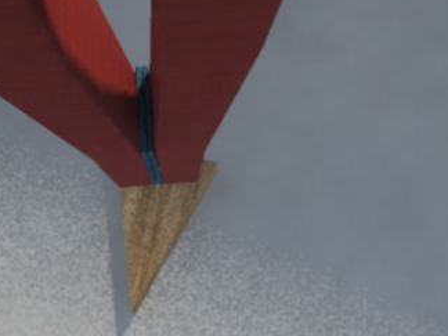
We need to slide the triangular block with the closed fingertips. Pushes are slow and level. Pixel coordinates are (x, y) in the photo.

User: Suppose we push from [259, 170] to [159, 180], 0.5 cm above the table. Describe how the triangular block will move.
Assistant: It slides, and turns counterclockwise by about 45° (seen from above).
